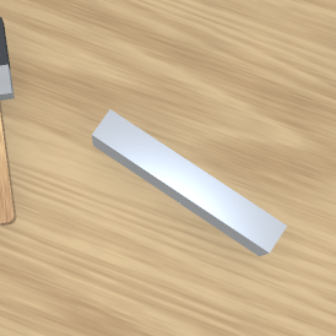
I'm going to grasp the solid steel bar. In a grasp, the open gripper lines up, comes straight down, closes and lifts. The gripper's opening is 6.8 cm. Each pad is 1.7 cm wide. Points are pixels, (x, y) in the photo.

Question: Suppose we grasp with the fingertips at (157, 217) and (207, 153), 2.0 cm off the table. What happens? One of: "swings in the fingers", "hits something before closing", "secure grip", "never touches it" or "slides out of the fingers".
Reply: secure grip
